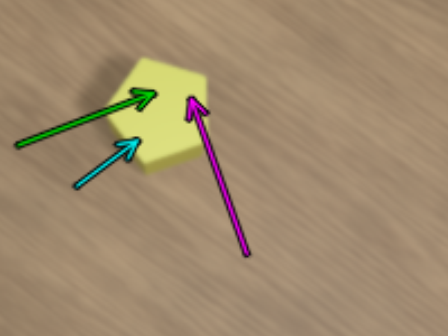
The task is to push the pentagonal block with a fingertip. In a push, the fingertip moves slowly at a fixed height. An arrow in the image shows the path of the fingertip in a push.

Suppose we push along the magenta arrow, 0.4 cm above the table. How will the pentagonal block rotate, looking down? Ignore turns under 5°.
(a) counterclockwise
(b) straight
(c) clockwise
a
